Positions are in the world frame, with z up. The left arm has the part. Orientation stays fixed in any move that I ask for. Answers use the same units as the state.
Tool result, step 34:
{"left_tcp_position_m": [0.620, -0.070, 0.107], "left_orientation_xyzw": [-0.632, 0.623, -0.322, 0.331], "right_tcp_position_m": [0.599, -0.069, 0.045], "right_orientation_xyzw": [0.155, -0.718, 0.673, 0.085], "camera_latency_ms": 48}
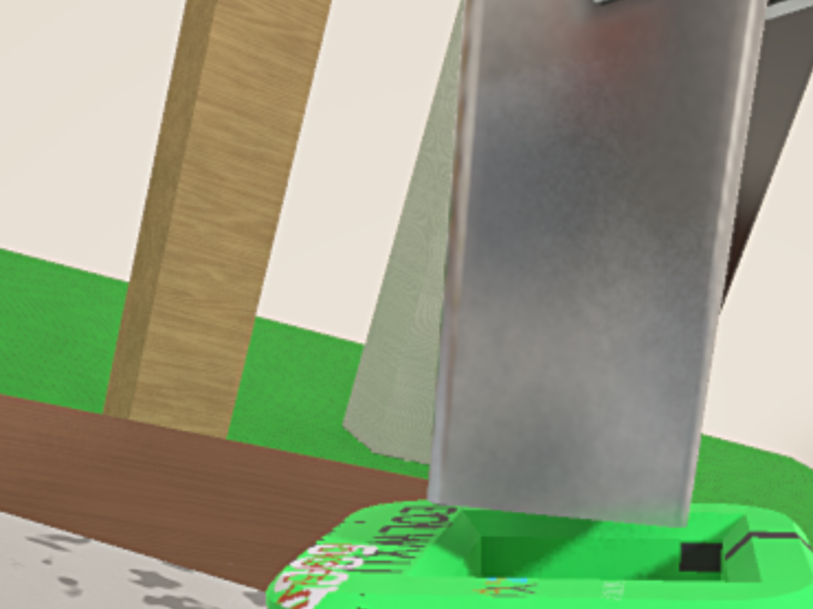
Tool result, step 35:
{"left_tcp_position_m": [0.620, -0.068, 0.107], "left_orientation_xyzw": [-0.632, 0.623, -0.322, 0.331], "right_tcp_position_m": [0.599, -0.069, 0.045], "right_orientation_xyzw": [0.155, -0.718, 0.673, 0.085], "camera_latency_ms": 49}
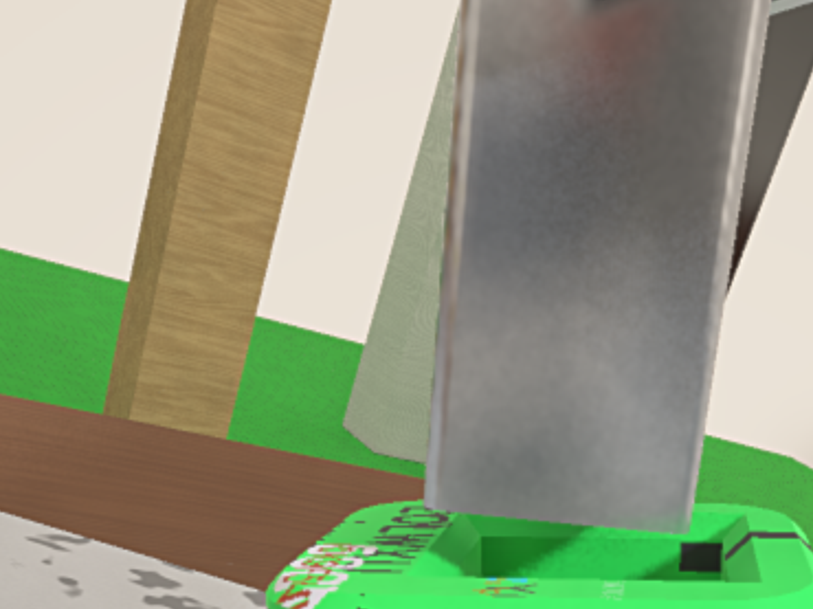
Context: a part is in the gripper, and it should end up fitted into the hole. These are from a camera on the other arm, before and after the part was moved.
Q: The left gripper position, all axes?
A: [0.620, -0.068, 0.107]
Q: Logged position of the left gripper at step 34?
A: [0.620, -0.070, 0.107]
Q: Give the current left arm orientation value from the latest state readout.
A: [-0.632, 0.623, -0.322, 0.331]
